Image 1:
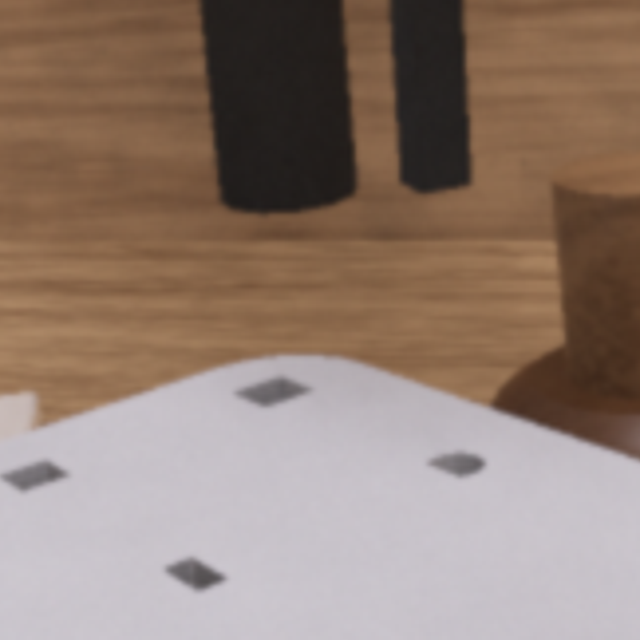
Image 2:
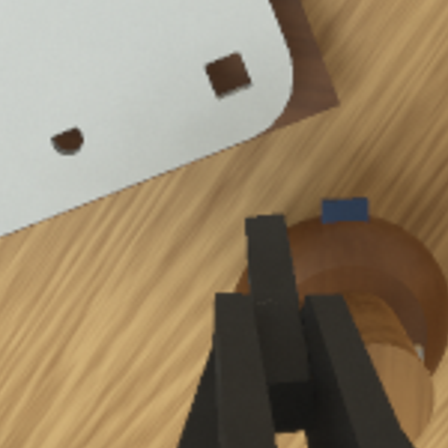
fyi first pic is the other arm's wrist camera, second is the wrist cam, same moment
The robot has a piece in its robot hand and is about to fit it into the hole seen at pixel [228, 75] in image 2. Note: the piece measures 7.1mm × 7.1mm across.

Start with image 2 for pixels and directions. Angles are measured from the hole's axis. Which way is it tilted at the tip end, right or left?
right
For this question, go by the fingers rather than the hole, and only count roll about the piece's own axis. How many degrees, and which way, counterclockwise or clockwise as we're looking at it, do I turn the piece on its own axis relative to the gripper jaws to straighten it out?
7 degrees clockwise
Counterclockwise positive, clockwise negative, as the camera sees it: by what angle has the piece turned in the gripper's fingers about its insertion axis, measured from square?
7°
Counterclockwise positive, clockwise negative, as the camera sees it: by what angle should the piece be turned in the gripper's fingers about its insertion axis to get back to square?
-7°
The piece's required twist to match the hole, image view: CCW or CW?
CCW
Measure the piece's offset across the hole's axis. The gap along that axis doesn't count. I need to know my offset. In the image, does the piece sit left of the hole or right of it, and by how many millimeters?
Right of it, 6.3 mm
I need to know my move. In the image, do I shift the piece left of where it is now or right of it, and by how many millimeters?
Left of it, 6.3 mm
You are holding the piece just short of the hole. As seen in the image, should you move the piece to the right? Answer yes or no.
No
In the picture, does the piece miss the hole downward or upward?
It misses downward in the picture.
